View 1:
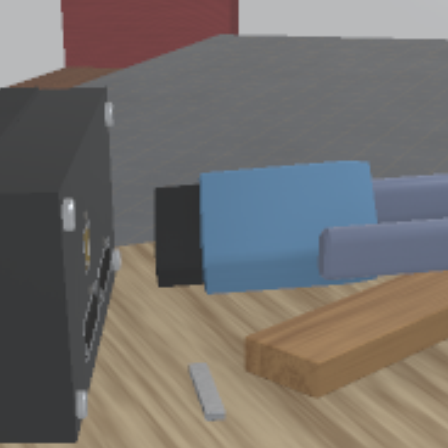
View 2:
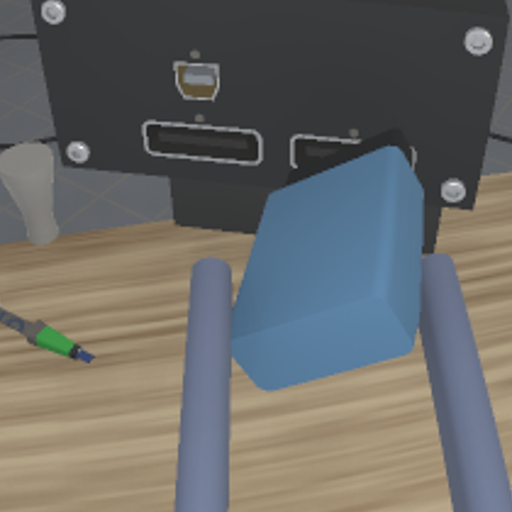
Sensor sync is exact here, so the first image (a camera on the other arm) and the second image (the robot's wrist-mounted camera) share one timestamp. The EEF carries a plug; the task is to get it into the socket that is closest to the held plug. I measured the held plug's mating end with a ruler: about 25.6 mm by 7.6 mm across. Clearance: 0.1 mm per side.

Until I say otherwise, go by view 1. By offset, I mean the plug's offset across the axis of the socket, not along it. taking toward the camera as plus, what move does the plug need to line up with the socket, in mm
-2 mm

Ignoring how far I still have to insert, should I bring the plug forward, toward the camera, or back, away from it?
I should bring it back.

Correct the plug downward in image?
Yes

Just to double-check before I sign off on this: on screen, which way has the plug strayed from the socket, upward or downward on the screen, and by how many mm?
Upward, 7 mm

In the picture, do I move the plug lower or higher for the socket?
Move it lower in the picture.

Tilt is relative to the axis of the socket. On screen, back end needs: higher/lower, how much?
Lower, 3°
